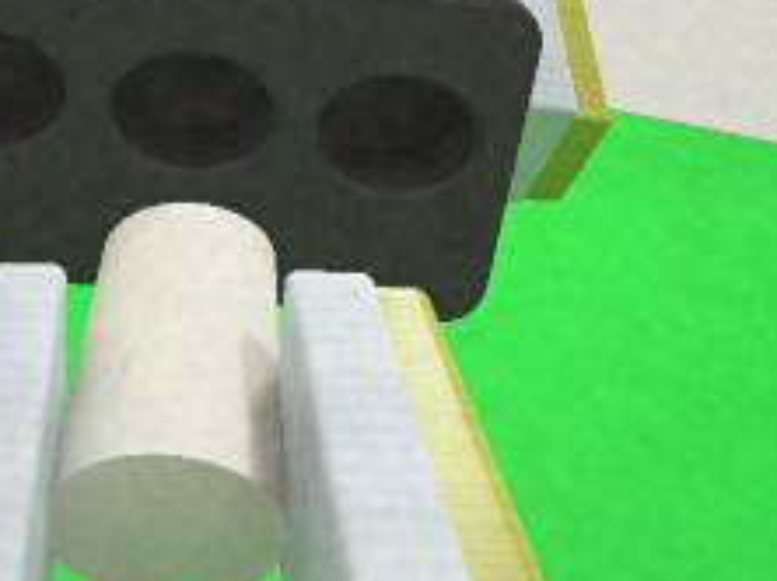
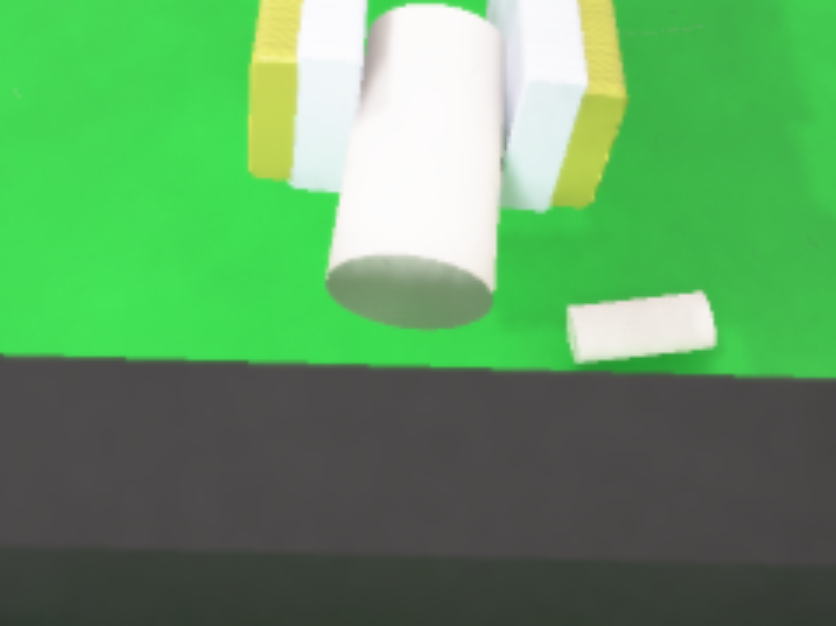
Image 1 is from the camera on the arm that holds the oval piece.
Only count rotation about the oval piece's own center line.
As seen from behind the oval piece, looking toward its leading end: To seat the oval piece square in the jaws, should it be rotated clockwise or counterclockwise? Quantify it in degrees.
0 degrees
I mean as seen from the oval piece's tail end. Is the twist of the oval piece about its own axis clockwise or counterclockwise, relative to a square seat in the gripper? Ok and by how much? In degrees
0 degrees
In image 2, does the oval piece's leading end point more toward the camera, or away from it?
Toward
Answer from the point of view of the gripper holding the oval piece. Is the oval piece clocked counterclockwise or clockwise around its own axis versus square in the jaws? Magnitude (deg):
0 degrees
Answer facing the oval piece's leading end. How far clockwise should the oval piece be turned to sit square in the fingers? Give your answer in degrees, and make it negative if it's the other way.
0
